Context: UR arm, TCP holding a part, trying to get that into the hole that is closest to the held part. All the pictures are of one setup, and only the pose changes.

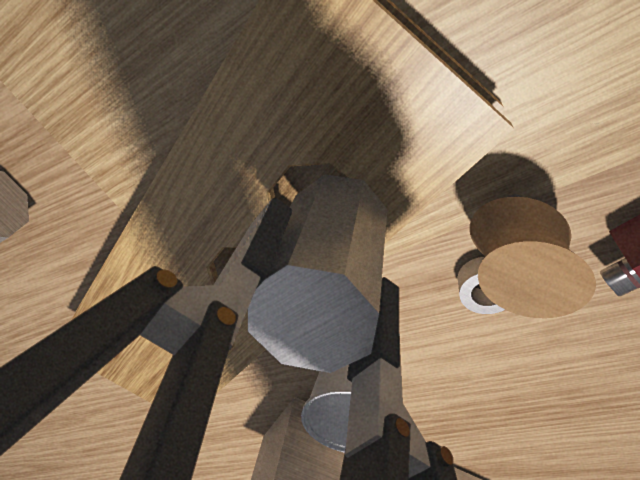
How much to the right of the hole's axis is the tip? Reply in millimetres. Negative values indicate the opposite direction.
10.1

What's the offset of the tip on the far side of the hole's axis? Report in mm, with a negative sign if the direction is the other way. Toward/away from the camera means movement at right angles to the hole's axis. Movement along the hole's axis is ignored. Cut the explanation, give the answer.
0.8
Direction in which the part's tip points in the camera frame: [0.16, -0.50, 0.85]

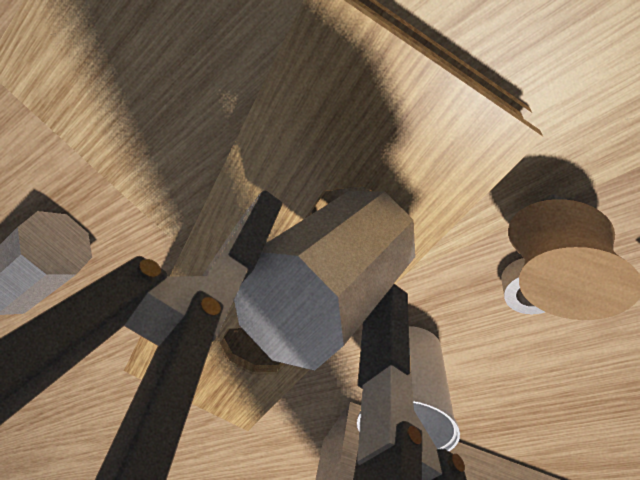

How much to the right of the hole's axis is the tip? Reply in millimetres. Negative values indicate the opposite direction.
7.2

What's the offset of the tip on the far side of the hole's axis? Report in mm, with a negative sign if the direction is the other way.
-3.3
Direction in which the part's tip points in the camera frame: [0.48, -0.35, 0.80]

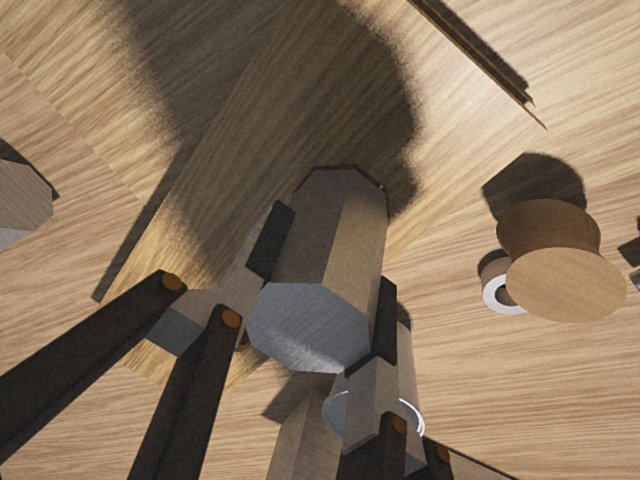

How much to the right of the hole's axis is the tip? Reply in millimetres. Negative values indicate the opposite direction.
0.0

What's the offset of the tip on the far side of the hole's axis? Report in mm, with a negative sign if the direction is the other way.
0.0
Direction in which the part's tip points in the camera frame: [0.19, -0.59, 0.78]

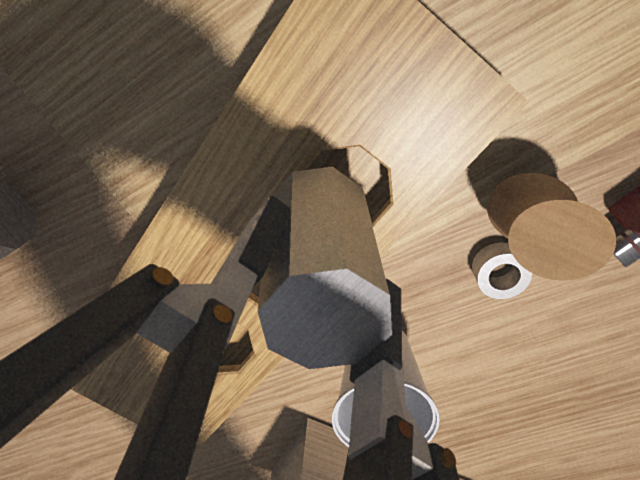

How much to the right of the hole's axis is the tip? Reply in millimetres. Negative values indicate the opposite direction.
-10.3

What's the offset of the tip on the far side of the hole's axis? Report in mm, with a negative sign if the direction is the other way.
4.1
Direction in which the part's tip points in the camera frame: [-0.04, -0.55, 0.83]

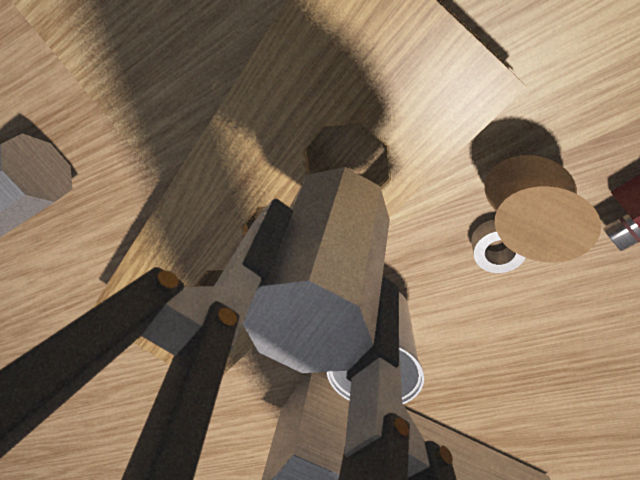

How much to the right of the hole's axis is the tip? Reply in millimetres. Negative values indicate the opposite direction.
2.5

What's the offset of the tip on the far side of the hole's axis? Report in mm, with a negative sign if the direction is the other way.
5.5
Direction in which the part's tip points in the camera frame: [0.19, -0.59, 0.78]

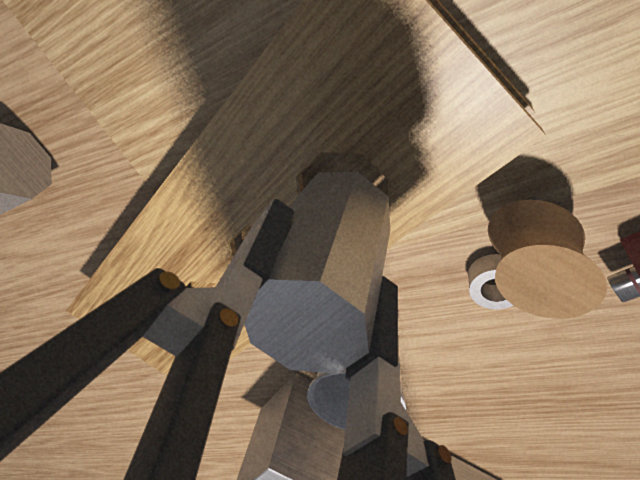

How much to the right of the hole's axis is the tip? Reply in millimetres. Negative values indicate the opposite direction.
2.3

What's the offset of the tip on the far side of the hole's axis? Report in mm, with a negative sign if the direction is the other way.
1.3
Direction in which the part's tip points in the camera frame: [0.22, -0.57, 0.79]
